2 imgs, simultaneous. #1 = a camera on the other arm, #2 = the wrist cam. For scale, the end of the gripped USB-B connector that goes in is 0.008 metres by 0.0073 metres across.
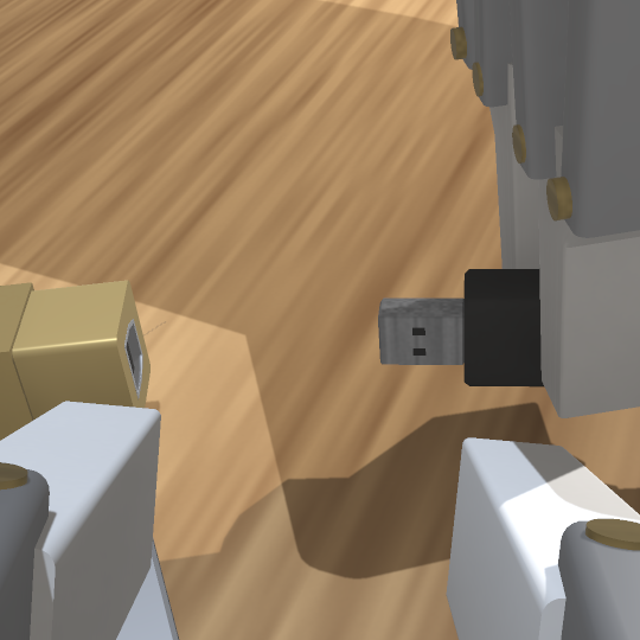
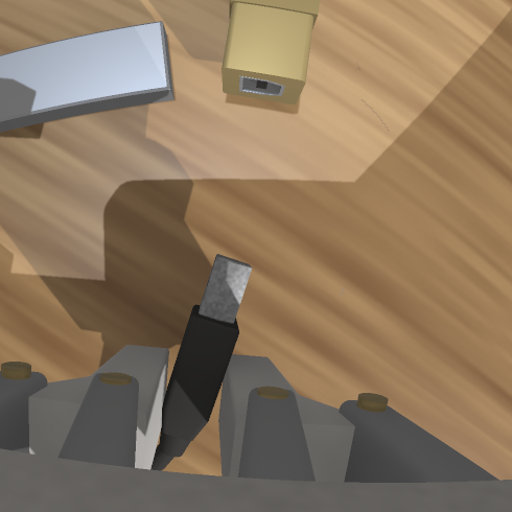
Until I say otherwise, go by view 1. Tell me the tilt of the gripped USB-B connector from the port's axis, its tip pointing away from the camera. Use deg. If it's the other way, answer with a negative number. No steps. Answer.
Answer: 6

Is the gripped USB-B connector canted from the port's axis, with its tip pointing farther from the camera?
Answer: yes

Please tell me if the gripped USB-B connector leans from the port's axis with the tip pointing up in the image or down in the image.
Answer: up

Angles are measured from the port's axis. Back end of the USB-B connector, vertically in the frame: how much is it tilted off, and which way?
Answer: 6°, down

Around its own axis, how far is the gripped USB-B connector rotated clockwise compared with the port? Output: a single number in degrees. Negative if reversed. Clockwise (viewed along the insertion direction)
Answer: 3

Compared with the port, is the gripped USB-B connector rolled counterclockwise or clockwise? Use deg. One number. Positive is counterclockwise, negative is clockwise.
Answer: -3
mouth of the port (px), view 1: (134, 354)
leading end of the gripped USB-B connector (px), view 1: (380, 327)
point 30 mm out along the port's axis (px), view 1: (336, 333)
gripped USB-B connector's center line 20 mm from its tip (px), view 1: (521, 327)
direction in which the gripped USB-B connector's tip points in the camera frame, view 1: [-0.99, 0.00, 0.17]
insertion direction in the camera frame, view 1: [-0.99, 0.11, 0.07]
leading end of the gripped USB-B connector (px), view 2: (234, 260)
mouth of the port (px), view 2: (261, 87)
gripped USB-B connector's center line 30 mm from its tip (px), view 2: (189, 395)
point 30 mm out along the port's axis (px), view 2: (239, 228)
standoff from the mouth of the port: 36 mm
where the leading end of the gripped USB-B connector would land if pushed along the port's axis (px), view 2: (261, 87)
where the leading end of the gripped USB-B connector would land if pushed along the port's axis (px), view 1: (134, 354)

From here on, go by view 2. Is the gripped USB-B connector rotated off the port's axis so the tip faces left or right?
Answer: right
